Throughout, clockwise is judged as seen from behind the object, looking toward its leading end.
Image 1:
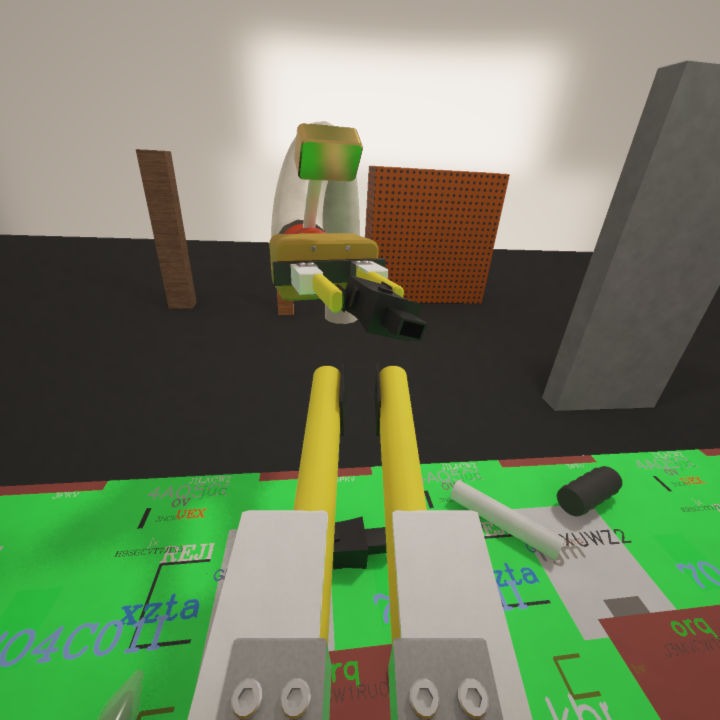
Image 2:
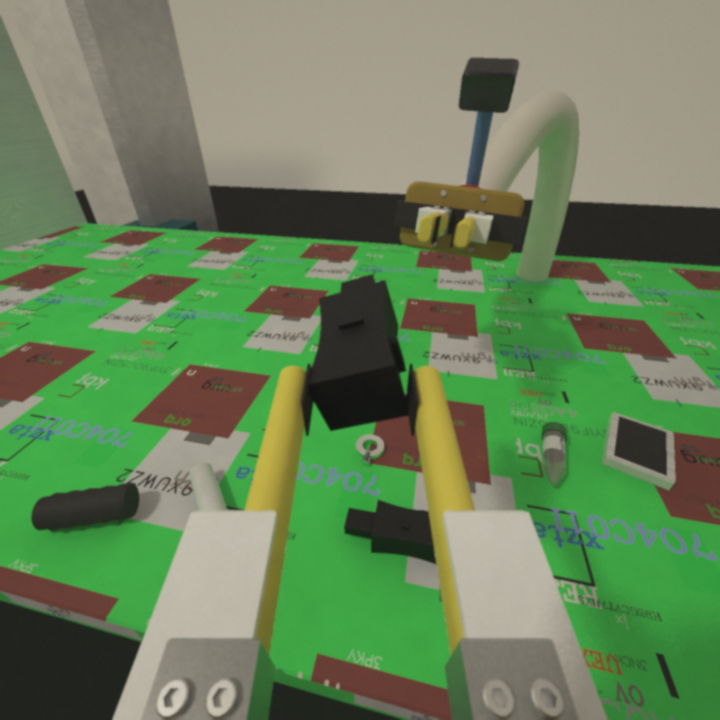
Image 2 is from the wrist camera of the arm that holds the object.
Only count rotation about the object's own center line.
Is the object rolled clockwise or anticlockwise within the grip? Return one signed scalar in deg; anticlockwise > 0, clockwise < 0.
17

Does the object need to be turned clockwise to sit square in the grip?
Yes
